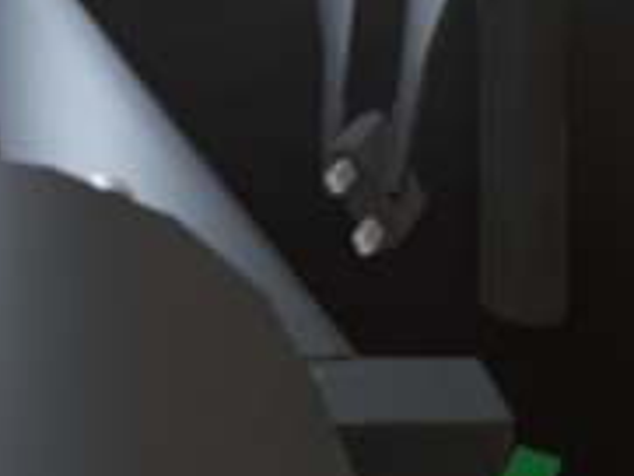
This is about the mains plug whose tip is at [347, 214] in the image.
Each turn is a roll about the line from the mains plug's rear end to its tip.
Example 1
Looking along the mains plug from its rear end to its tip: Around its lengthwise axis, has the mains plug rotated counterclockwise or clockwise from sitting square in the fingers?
Clockwise
